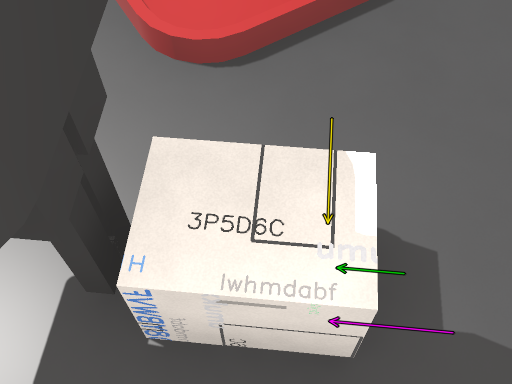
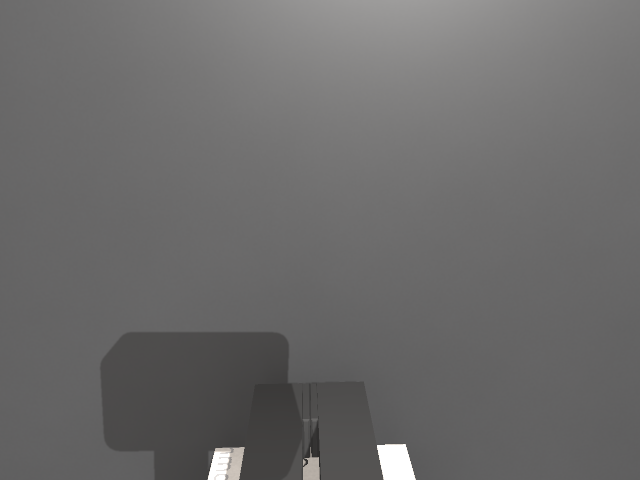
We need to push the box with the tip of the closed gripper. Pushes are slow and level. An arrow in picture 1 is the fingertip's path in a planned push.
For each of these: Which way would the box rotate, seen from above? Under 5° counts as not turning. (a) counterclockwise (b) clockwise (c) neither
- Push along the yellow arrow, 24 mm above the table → b
